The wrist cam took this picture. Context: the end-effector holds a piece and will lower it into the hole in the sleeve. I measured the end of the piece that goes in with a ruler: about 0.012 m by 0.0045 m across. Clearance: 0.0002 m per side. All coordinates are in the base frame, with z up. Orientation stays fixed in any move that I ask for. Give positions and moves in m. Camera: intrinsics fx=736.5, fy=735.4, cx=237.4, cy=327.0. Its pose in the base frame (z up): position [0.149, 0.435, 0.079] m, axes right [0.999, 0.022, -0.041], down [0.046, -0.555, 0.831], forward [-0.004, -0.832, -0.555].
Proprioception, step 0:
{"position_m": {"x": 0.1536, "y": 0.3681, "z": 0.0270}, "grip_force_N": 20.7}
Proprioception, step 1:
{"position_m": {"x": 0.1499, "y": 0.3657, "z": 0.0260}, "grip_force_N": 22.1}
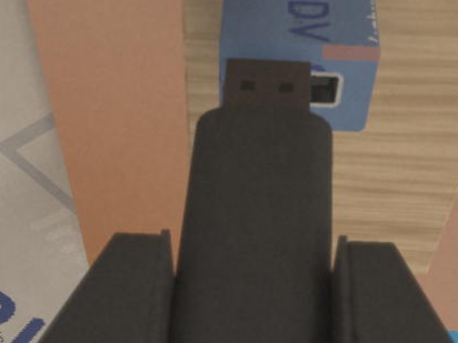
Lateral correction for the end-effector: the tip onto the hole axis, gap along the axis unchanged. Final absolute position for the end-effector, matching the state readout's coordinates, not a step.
{"x": 0.1542, "y": 0.3615, "z": 0.0260}
